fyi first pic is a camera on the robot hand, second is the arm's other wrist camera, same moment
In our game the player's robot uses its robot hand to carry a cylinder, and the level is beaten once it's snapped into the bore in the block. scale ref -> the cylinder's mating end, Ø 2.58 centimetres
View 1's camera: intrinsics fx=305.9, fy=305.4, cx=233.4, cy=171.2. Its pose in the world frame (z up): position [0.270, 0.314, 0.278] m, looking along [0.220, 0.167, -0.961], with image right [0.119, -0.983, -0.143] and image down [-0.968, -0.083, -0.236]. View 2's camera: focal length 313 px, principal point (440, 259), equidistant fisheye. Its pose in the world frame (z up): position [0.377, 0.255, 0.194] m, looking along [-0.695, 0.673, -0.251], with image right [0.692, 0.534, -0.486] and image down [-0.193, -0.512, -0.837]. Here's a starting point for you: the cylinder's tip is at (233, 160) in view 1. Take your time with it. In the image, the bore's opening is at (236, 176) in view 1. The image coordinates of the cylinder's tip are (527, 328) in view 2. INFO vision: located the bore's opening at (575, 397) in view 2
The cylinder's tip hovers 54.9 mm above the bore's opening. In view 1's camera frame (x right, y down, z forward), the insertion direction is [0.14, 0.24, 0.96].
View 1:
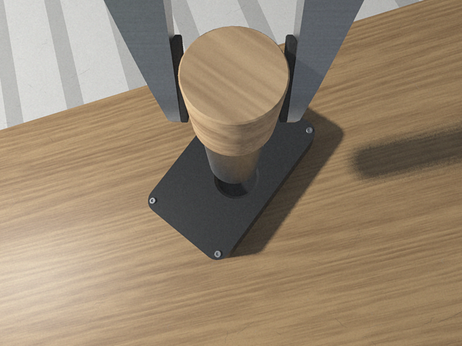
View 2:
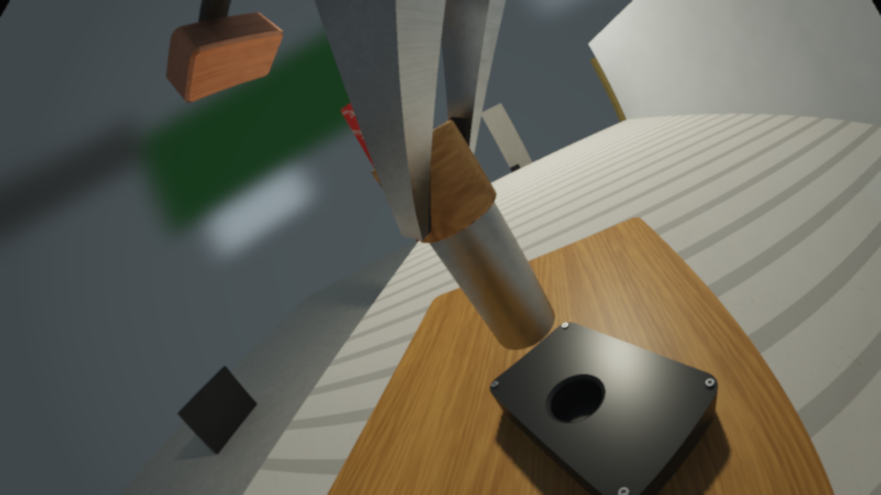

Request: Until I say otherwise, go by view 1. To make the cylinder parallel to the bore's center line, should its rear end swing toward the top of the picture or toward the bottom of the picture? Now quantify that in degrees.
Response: 0.6 degrees down
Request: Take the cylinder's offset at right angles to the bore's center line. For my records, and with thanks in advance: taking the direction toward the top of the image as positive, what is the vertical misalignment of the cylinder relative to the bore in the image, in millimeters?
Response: -4.3 mm
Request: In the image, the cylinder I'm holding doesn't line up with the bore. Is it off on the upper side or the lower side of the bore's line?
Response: lower
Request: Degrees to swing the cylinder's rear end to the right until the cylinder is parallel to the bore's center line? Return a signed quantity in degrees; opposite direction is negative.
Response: -8.2
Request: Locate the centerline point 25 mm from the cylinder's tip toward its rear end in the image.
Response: (233, 145)
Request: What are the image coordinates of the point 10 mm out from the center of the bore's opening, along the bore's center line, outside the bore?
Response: (234, 173)
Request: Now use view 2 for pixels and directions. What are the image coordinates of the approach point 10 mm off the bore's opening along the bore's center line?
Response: (570, 385)
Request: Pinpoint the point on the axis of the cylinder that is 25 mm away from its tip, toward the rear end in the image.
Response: (500, 283)
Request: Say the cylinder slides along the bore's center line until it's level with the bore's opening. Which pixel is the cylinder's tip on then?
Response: (564, 407)
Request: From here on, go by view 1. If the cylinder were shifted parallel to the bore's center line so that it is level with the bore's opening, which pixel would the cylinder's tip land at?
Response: (245, 181)
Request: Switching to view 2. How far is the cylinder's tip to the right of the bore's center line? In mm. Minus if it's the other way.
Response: -6.7
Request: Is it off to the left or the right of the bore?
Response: left
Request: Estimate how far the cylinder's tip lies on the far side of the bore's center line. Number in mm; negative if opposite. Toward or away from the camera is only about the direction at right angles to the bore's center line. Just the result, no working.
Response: -3.4
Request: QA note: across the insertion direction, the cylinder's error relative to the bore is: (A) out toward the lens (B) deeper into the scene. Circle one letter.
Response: A
